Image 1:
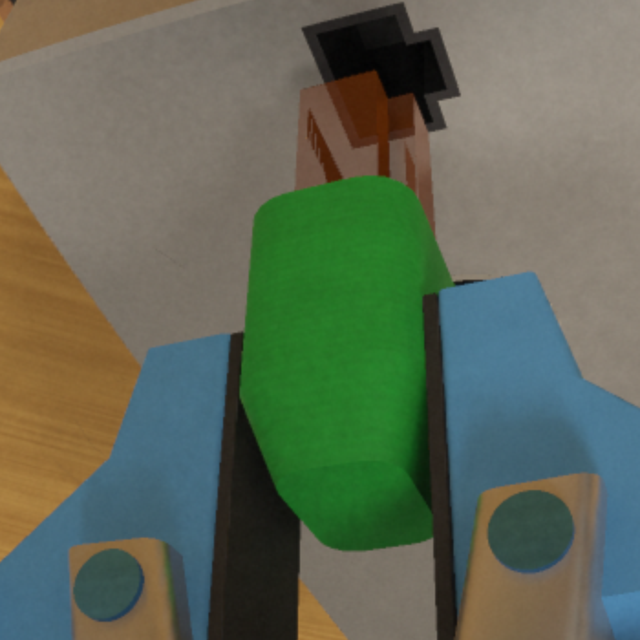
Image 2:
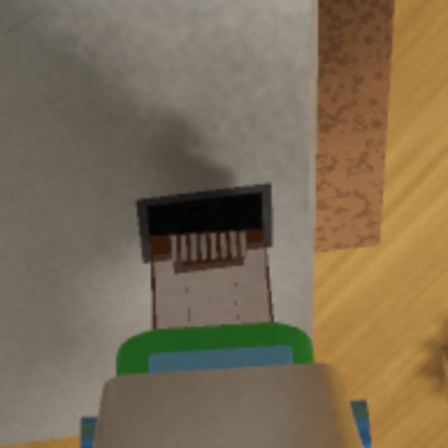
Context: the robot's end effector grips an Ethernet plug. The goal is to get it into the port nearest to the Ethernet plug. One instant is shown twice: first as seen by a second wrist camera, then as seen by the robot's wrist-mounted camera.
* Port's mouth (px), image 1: [376, 79]
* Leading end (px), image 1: [359, 126]
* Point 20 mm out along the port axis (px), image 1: [367, 231]
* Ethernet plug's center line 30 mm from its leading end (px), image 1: [360, 427]
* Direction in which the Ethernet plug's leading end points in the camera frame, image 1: [0.00, -0.77, 0.64]
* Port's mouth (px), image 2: [205, 223]
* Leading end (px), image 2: [209, 253]
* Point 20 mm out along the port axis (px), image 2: [232, 363]
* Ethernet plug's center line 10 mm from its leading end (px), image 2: [213, 326]
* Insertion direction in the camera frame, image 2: [-0.17, -0.77, 0.61]
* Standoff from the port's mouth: 6.1 mm
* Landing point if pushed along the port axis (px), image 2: [201, 214]
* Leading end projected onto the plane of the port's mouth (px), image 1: [362, 85]

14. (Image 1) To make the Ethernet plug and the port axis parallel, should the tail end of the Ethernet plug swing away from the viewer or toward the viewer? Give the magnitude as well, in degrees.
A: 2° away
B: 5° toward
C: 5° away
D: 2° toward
B

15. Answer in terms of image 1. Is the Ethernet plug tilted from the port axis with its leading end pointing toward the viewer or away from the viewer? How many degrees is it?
Toward, 5°

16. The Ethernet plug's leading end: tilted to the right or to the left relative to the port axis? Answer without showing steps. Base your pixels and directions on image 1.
Left

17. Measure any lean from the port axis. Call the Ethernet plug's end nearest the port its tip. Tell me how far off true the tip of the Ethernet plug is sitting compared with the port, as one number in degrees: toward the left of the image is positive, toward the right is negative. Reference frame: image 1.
3°

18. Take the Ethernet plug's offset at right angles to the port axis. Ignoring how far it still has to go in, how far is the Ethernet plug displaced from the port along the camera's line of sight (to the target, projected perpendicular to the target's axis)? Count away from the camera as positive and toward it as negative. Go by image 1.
+0.9 mm

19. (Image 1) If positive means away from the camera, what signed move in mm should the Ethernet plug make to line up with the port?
-0.9 mm

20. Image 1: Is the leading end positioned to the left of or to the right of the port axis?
Left

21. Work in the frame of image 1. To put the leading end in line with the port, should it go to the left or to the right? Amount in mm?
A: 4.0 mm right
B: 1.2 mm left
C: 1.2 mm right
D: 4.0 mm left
C
